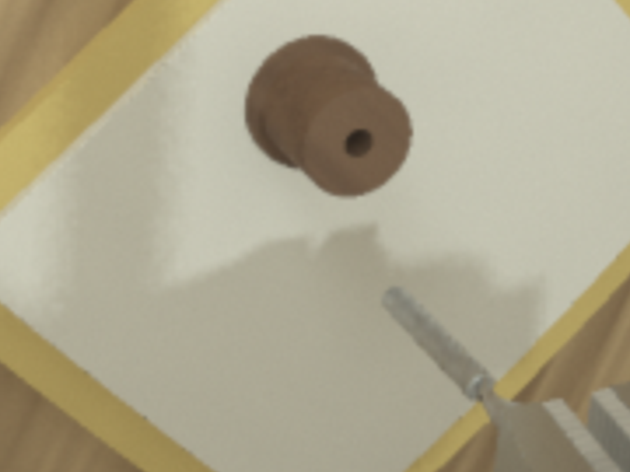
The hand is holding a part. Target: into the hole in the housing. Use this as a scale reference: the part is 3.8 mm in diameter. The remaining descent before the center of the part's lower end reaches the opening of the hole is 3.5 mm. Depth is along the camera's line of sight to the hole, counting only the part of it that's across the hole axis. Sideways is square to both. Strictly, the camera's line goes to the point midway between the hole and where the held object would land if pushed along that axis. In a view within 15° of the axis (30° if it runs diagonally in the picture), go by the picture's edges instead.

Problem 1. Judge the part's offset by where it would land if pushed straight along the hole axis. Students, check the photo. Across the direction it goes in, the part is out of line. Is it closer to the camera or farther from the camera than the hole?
Farther
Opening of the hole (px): [358, 143]
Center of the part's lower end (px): [393, 297]
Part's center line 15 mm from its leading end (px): [442, 347]
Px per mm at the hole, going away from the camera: 6.5
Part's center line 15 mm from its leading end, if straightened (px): [442, 347]
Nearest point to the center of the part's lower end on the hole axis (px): [369, 152]
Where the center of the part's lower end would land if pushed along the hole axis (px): [383, 286]
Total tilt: 0.0°
